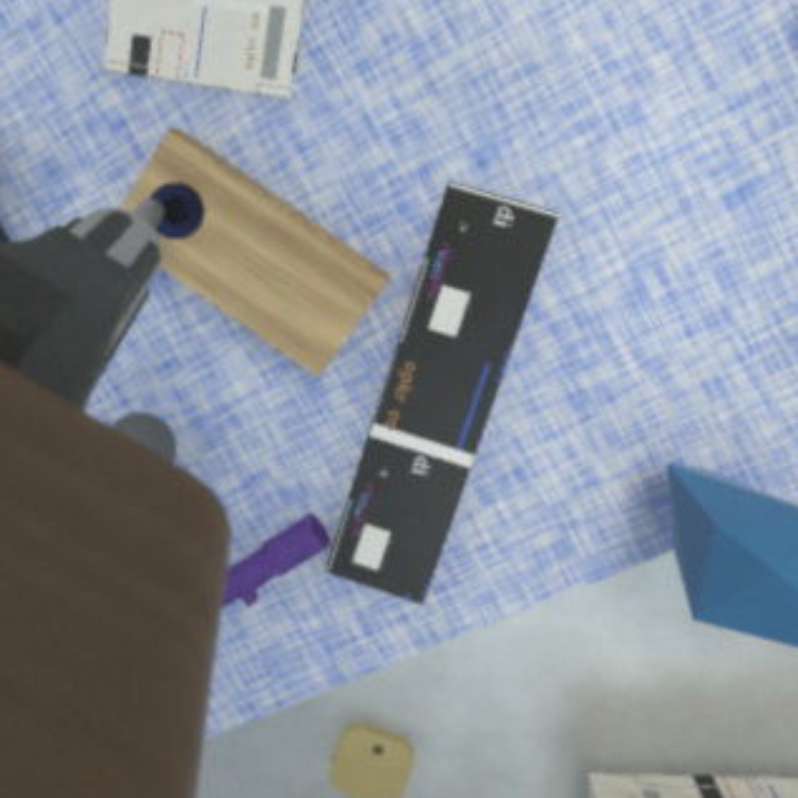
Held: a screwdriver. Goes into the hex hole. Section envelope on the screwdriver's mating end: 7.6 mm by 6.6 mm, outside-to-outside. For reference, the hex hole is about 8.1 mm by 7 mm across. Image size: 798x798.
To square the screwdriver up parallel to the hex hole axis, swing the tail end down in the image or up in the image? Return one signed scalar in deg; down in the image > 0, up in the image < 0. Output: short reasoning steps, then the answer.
Leading end at x=151, y=211
30 mm back along its center line: x=128, y=237
If it were straight, that would be at x=110, y=220
The difference has a component of 20.5 px down in the image
At about 4.18 px/mm, that's 20.5 / 4.18 = 4.9 mm
Its tail end leans asin(4.9 / 30) = 9° that way, so its leading end points up in the image
Answer: -9
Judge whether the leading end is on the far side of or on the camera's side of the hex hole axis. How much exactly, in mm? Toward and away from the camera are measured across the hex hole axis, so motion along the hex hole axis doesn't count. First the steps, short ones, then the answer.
Leading end at x=151, y=211, hex hole at x=174, y=211
Gap along the axis ≈ 10.2 mm
Pushed straight in, it lands at x=162, y=209
Its miss has a component of 10.9 px away from the camera
Scale that way ≈ 3.3 px/mm
Offset = 10.9 / 3.3 = 3.3 mm
Answer: 3.3 mm to the far side
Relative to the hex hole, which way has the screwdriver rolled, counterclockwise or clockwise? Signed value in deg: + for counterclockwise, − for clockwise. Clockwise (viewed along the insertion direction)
-23
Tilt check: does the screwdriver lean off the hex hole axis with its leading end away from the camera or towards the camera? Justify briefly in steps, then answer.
Leading end at x=151, y=211
30 mm back along its center line: x=128, y=237
If it were straight, that would be at x=110, y=220
The difference has a component of 12.3 px towards the camera
At about 3.93 px/mm, that's 12.3 / 3.93 = 3.1 mm
Its tail end leans asin(3.1 / 30) = 6° that way, so its leading end points away from the camera
Answer: away
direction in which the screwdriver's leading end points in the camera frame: [0.00, -0.30, 0.95]
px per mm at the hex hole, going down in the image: 3.5
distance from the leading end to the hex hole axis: 3.6 mm
